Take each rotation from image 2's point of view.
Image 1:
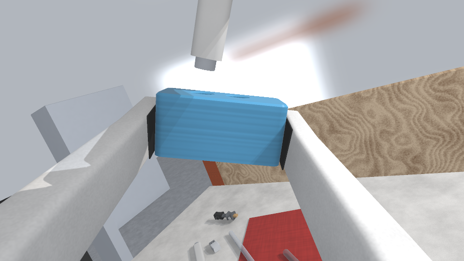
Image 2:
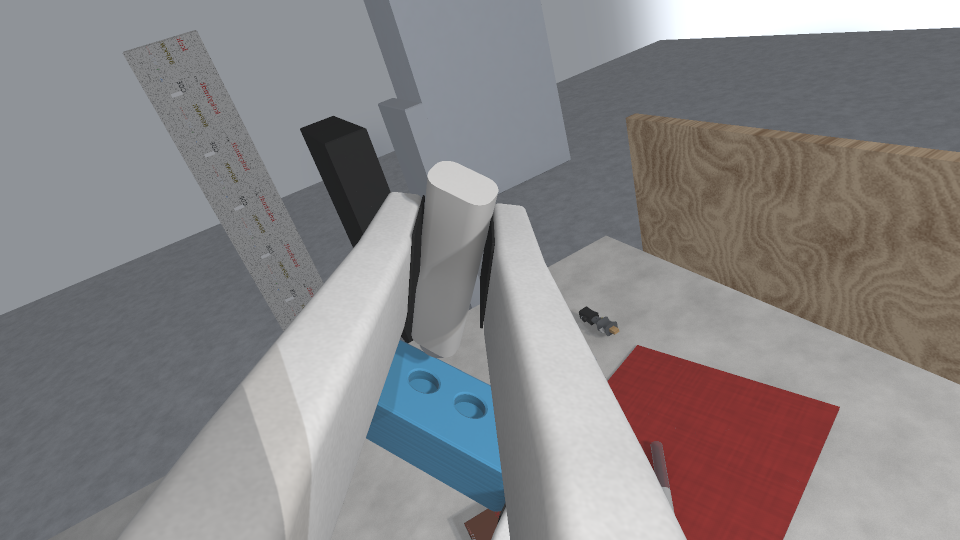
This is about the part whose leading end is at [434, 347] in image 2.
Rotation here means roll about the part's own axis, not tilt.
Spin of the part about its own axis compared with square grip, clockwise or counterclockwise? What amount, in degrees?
clockwise, 25 degrees
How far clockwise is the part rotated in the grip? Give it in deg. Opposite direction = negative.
25
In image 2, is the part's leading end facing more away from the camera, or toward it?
away
